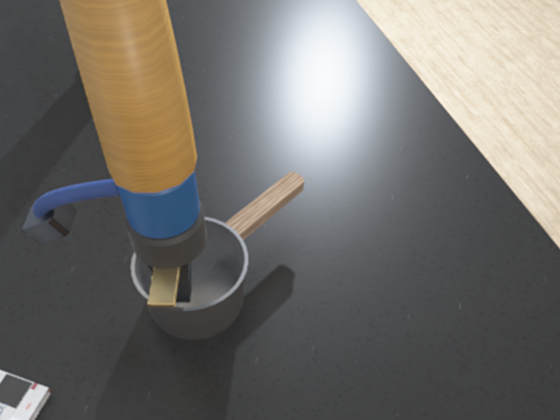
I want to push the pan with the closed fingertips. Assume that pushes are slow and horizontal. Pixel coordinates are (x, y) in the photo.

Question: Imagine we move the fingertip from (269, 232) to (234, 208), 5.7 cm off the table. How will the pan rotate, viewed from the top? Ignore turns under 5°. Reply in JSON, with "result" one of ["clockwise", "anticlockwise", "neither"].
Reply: {"result": "anticlockwise"}
